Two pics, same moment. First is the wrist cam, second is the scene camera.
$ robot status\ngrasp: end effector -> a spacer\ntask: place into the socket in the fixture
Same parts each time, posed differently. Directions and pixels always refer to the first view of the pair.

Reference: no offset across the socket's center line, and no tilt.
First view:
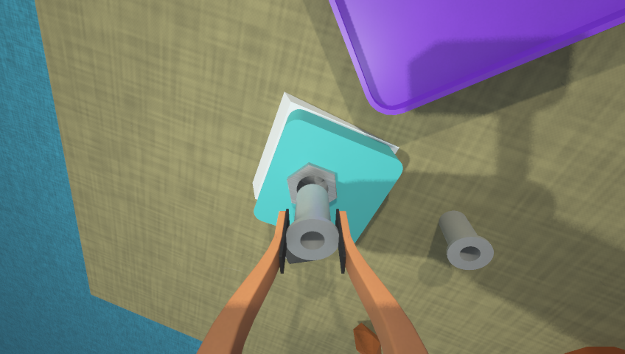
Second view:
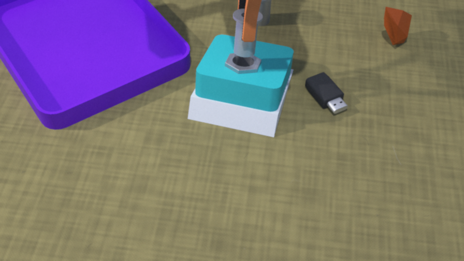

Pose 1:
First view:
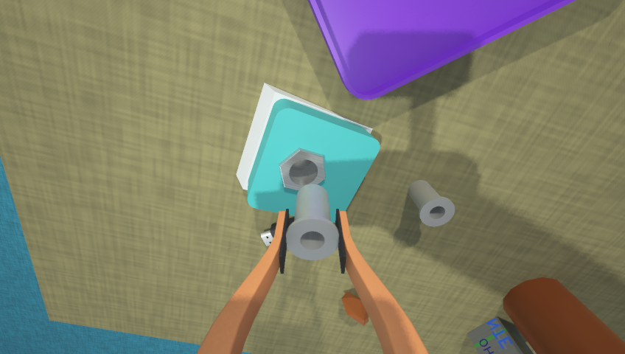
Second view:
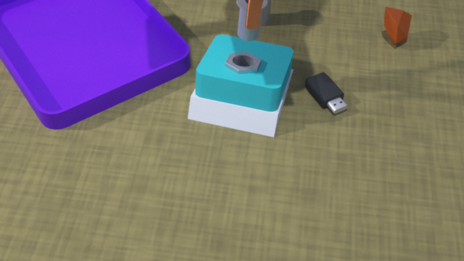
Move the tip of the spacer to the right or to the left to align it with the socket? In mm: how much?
0.0 mm

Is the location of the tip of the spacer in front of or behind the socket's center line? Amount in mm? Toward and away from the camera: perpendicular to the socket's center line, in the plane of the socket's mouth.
behind, 1.9 mm

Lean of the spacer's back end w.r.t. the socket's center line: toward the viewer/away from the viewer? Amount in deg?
toward, 5°
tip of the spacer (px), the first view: [312, 197]
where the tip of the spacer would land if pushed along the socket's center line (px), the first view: [304, 175]

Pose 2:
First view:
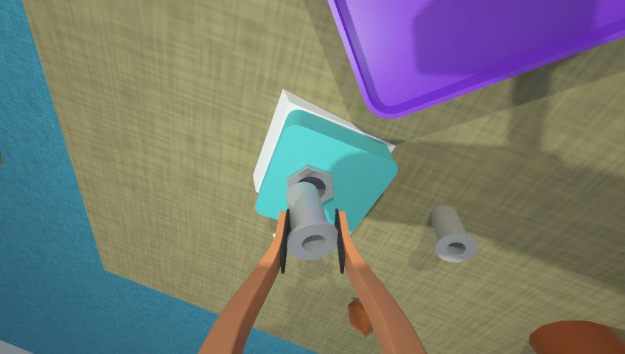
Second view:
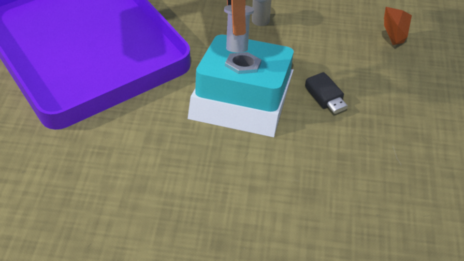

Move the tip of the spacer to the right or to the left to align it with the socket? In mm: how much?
right, 4.7 mm

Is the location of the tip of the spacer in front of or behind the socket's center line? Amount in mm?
in front, 6.7 mm
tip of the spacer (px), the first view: [302, 194]
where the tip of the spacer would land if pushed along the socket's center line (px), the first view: [302, 179]

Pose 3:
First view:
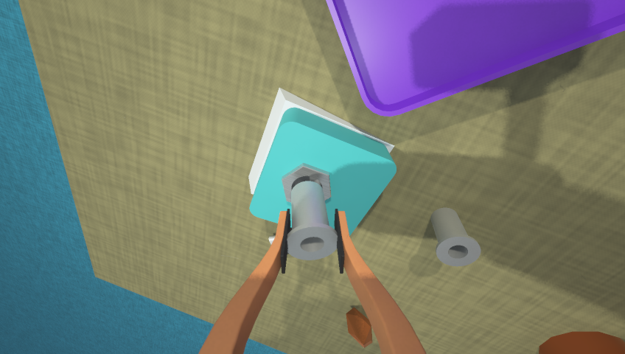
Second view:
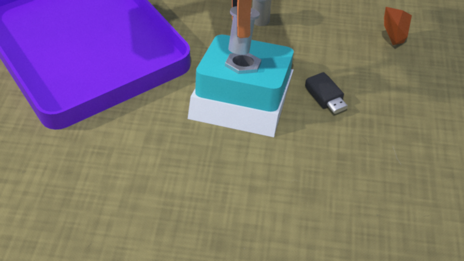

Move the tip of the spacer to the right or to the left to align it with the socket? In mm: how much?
left, 0.2 mm

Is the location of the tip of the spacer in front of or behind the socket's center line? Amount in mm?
in front, 4.3 mm

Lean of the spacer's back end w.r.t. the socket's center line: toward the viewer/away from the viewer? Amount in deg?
away, 4°
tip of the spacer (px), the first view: [307, 193]
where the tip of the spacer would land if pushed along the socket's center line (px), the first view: [307, 182]
